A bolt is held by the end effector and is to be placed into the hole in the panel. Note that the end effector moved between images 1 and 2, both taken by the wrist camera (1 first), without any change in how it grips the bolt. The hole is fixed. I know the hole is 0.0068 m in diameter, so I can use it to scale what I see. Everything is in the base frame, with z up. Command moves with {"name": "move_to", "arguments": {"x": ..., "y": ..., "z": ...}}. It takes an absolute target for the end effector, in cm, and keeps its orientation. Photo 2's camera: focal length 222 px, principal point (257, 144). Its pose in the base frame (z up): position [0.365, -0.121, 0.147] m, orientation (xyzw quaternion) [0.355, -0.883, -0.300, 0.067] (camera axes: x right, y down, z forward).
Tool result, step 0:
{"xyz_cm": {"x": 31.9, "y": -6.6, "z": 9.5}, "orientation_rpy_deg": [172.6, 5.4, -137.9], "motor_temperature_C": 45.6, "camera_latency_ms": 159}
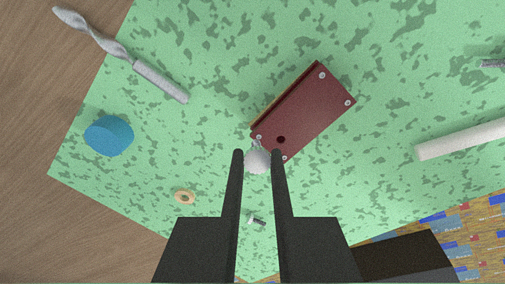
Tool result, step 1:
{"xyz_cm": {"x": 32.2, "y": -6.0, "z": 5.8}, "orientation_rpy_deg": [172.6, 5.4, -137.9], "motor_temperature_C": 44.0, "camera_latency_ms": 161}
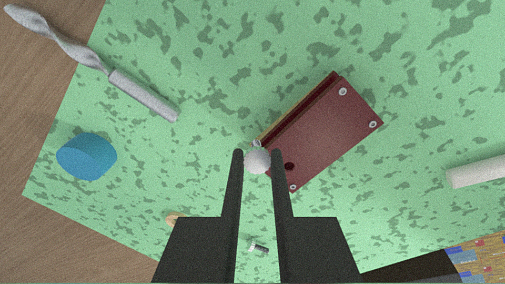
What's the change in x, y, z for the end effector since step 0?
{"x": 0.3, "y": 0.6, "z": -3.7}

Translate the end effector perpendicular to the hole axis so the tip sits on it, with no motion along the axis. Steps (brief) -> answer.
Now at {"x": 32.2, "y": -6.0, "z": 5.8}
Move by {"x": -3.3, "y": 0.2, "z": 0.0}
x: 32.2 - 3.3 = 28.9
y: -6.0 + 0.2 = -5.8
z: 5.8 + 0.0 = 5.8
=> {"name": "move_to", "arguments": {"x": 28.9, "y": -5.8, "z": 5.8}}
